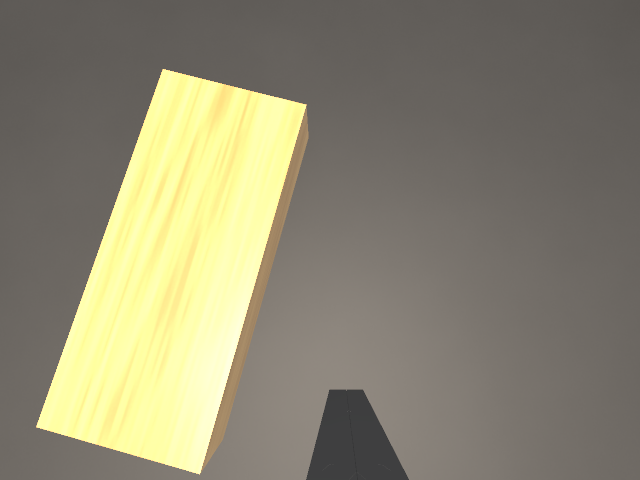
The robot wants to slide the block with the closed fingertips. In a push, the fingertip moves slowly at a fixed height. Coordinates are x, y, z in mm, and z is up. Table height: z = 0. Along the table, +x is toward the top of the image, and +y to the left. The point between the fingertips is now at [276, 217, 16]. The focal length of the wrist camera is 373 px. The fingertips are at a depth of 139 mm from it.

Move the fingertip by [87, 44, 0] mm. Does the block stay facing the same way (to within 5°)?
No.
